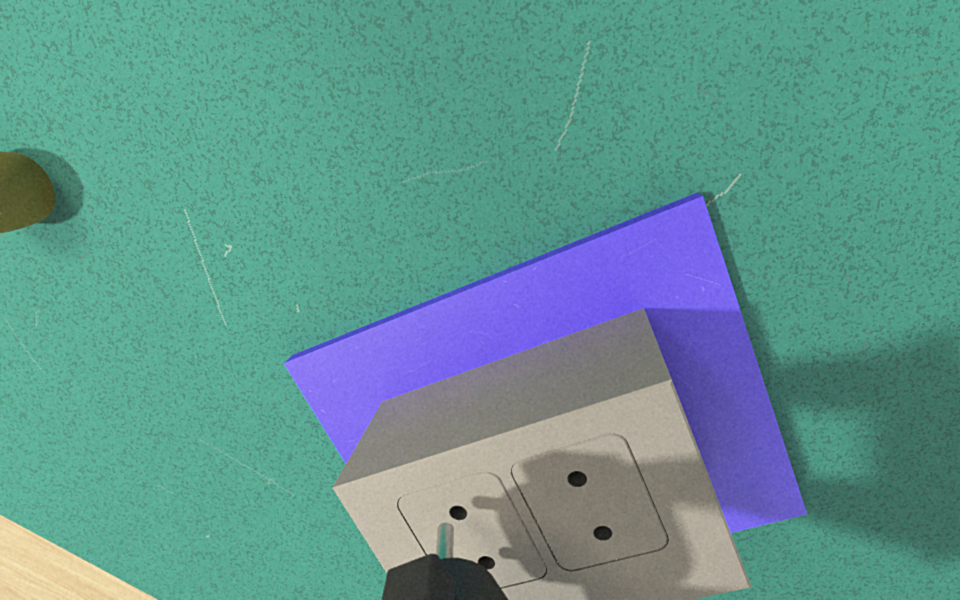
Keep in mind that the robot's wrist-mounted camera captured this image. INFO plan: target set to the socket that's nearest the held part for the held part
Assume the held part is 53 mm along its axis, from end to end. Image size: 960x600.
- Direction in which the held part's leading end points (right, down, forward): [-0.03, -0.37, 0.93]
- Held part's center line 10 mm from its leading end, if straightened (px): (456, 583)
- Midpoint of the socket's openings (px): (472, 538)
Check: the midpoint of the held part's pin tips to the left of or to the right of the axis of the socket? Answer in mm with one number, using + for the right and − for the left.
-1.9
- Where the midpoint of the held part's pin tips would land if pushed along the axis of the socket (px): (468, 525)
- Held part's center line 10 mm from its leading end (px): (462, 583)
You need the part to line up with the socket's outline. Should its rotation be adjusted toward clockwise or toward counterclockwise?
It should be adjusted toward clockwise.
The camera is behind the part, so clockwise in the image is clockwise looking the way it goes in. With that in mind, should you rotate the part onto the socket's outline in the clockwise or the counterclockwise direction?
Rotate it in the clockwise direction.
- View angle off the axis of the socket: 45 degrees
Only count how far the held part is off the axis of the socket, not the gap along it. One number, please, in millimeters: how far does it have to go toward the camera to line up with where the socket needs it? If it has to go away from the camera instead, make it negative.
-4.2 mm
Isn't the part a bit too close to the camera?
Yes
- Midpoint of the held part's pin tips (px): (462, 552)
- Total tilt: 9 degrees
